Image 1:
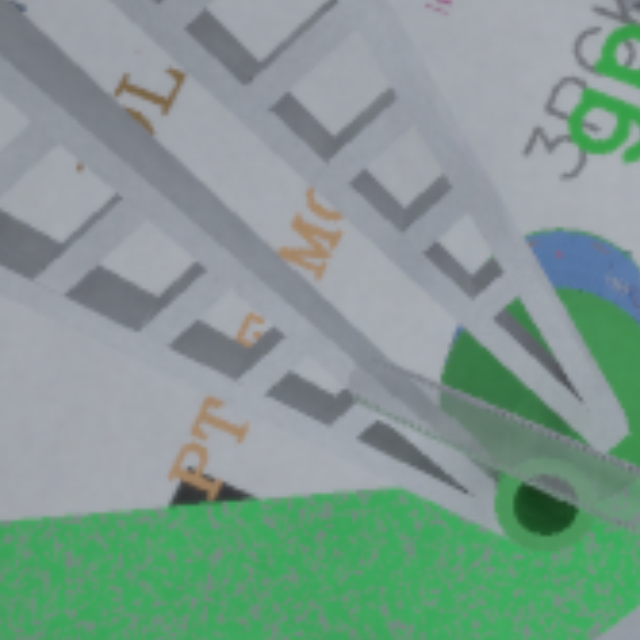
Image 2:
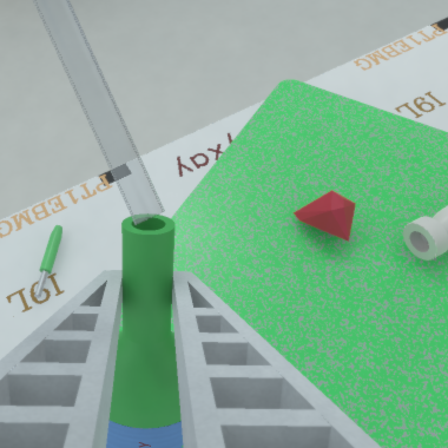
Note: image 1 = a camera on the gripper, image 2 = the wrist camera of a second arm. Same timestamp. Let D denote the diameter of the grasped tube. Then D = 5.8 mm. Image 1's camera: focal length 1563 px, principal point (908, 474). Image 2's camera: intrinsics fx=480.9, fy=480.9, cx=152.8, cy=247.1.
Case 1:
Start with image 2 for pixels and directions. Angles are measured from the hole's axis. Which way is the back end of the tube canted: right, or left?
It's canted left.
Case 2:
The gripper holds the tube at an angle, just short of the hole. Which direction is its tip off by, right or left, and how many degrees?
Right, 25.5 degrees
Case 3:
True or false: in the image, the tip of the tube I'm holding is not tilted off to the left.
True
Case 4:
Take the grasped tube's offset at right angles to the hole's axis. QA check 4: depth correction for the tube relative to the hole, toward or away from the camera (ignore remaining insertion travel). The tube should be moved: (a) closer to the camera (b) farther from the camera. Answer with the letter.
b
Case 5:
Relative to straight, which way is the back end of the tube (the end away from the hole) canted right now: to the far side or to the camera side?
Far side
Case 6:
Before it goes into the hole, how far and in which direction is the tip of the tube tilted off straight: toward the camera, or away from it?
23.9° toward the camera
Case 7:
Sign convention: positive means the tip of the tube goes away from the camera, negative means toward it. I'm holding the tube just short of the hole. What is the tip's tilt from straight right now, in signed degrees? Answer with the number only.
-23.9
